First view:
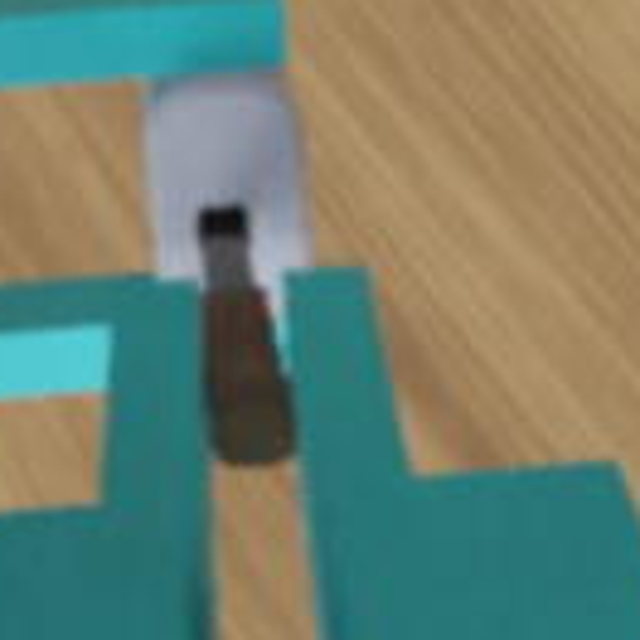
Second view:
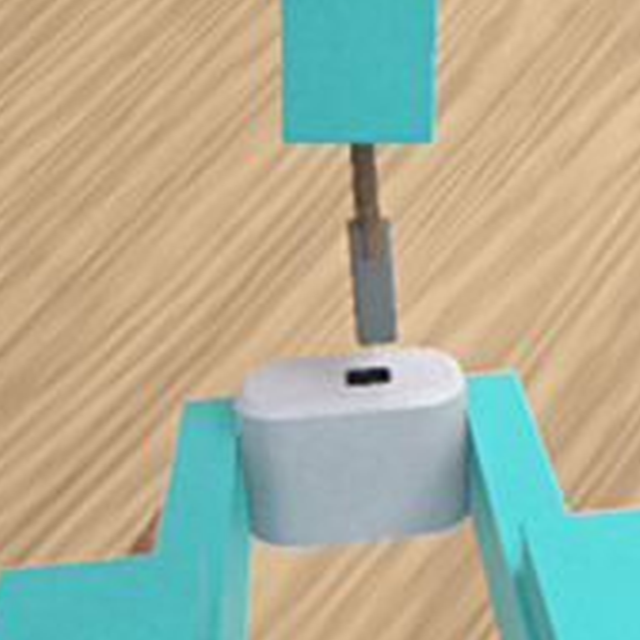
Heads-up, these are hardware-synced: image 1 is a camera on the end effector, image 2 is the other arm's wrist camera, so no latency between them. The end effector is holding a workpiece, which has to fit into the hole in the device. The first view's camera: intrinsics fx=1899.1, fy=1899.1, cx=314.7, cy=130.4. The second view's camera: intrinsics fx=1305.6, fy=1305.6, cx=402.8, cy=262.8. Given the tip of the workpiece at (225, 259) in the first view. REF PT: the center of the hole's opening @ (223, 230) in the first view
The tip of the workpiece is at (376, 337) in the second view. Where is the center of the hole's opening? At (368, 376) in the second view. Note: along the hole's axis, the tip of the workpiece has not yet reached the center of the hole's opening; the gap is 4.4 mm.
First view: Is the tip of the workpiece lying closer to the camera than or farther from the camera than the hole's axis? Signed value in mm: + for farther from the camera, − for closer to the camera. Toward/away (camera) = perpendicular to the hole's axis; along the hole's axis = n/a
1.2
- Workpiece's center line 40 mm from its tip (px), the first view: (258, 451)
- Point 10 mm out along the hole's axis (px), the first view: (229, 267)
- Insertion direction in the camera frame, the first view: [-0.10, -0.28, 0.96]
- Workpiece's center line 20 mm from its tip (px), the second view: (362, 153)
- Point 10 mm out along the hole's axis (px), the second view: (361, 288)
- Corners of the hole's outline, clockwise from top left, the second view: (344, 369), (389, 365), (392, 383), (345, 388)
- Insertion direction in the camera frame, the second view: [0.07, 0.95, 0.32]
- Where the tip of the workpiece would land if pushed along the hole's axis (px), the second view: (379, 376)
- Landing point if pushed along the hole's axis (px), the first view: (222, 243)
